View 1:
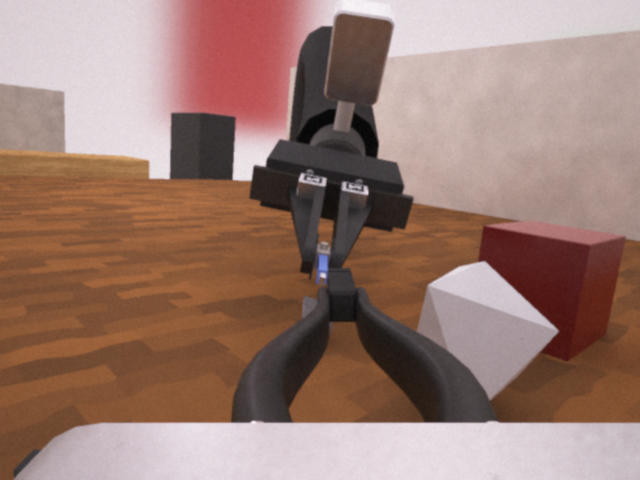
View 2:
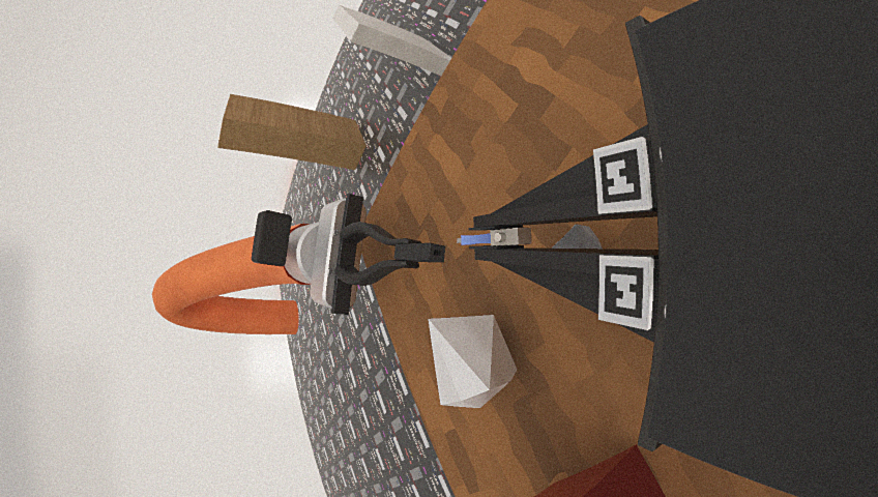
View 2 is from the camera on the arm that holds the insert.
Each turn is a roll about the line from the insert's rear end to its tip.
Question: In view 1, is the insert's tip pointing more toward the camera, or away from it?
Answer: Toward
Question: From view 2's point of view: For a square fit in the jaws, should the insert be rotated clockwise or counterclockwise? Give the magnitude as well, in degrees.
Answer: 0°
